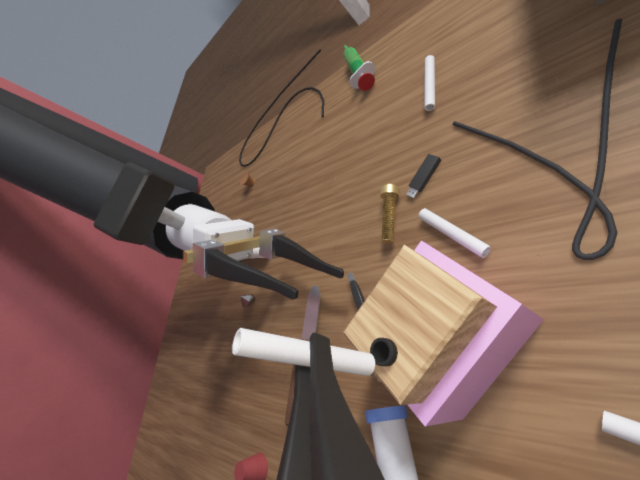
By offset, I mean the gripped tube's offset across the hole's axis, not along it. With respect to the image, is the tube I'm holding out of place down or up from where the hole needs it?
down
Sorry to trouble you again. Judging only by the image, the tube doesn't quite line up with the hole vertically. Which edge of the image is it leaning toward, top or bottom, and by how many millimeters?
Bottom, 6 mm
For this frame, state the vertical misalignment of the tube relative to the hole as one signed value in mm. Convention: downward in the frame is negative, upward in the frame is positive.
-6 mm
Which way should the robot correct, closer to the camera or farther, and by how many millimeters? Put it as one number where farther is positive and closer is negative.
+6 mm
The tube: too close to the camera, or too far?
Too close
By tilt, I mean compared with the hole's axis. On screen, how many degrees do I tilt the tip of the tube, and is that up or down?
3°, up
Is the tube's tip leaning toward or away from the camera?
It's leaning toward the camera.
